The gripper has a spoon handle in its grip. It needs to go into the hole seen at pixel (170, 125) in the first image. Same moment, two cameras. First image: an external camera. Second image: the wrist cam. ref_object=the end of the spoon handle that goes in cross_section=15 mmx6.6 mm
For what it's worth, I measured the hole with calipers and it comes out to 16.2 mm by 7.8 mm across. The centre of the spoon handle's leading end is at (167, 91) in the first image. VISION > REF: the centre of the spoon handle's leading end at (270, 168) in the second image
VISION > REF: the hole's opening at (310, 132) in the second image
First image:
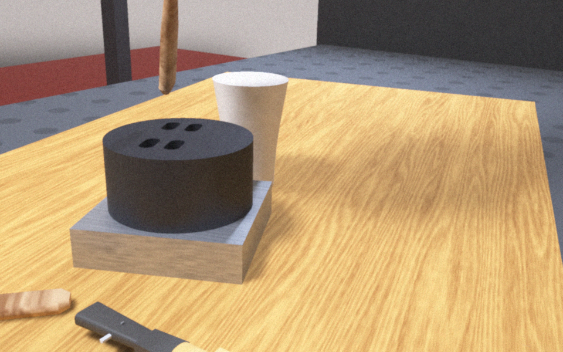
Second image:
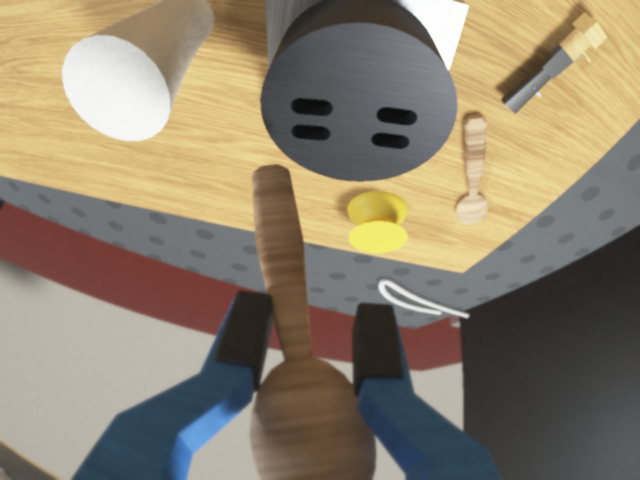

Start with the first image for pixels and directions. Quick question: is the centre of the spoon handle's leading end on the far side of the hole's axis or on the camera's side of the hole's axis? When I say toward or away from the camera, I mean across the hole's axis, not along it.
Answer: Far side
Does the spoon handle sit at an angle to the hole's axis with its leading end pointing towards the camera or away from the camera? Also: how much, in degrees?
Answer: 17° away
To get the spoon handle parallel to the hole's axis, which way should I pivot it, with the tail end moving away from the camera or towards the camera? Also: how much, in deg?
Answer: 17° away
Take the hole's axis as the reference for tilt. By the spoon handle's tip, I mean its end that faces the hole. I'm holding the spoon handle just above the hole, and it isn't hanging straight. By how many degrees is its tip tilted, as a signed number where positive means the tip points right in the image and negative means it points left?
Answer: -4°
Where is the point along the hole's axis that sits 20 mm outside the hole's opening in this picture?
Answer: (169, 90)
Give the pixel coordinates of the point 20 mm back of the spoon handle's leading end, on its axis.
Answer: (168, 58)
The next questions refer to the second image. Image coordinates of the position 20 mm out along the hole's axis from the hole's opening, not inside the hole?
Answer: (305, 167)
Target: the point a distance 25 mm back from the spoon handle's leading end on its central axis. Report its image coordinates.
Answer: (275, 212)
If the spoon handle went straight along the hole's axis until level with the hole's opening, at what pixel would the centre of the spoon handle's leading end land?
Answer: (276, 141)
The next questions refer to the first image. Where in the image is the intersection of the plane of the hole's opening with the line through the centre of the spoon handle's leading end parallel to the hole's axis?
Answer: (168, 118)
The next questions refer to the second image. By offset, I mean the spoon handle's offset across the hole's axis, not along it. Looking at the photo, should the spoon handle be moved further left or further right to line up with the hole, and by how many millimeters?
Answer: Further right, 13.1 mm
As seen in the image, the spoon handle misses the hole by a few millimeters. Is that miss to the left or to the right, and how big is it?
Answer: To the left, 13.1 mm
